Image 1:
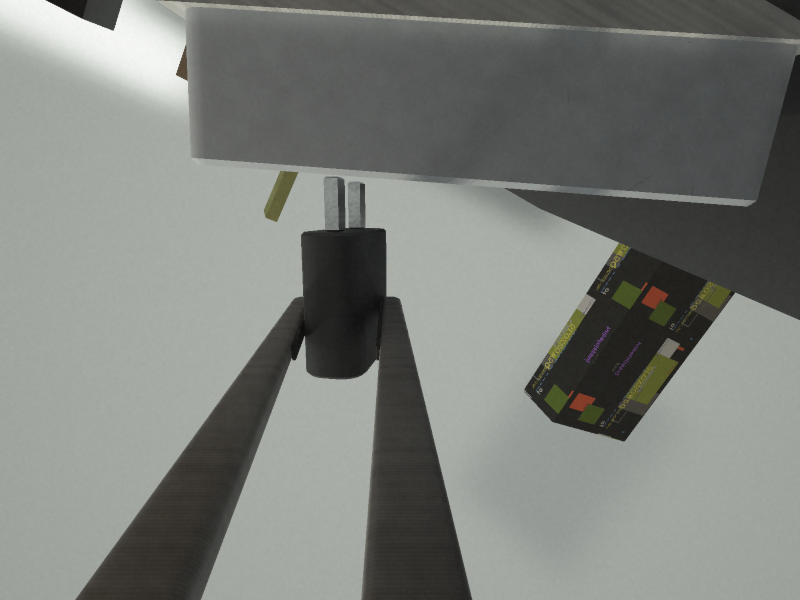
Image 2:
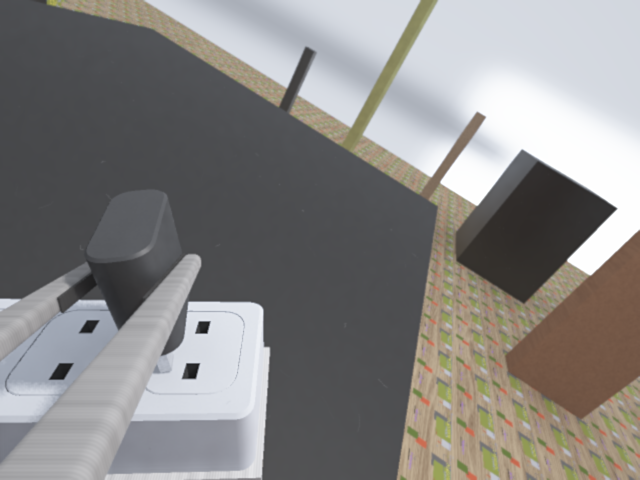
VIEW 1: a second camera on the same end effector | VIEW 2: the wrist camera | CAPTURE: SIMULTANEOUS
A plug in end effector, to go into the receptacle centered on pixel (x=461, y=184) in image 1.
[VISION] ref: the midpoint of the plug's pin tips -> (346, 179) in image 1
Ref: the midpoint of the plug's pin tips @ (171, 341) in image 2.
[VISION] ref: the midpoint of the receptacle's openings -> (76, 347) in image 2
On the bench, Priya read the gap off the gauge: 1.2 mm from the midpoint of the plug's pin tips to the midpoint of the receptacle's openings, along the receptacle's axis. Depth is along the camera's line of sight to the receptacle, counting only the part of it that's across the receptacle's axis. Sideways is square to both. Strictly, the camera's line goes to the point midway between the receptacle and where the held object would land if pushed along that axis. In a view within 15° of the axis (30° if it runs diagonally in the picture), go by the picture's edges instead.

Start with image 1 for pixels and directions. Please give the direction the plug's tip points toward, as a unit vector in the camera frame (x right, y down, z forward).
[0.00, -0.98, -0.19]
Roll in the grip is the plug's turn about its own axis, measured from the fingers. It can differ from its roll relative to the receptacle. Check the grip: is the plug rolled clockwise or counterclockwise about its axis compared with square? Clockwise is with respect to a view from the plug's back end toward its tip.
counterclockwise
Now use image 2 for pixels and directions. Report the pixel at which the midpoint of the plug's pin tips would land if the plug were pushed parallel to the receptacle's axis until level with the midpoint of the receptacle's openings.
(171, 343)
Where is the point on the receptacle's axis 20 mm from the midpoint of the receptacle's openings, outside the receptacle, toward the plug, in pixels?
(61, 307)
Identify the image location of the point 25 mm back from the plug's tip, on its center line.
(155, 294)
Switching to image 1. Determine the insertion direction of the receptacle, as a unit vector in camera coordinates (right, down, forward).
[0.07, -0.96, -0.25]
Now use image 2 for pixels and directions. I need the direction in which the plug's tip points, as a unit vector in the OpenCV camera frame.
[0.00, 0.81, 0.58]
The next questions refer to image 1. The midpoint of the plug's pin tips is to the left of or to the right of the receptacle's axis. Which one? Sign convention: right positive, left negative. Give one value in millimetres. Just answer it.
-34
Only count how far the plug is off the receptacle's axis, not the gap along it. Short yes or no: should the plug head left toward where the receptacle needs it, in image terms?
No
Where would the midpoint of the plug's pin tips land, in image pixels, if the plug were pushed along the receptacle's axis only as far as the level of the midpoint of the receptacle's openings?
(346, 175)
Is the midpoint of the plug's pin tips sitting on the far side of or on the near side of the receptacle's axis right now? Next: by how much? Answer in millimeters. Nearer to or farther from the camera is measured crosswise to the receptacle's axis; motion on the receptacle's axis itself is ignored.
4 mm to the far side
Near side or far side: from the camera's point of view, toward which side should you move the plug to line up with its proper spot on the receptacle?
Near side
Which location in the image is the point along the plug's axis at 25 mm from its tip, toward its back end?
(347, 262)
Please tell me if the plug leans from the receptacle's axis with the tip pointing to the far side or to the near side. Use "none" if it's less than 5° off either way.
none
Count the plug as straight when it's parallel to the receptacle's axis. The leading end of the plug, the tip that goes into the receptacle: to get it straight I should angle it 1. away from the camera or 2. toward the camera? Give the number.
2
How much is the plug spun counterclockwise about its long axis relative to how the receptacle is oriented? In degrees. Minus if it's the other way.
7
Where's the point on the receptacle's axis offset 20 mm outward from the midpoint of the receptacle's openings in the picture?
(454, 251)
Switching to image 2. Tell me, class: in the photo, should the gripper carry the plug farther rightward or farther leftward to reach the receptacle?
It should carry it farther leftward.
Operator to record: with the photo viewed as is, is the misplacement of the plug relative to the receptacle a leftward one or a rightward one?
Rightward
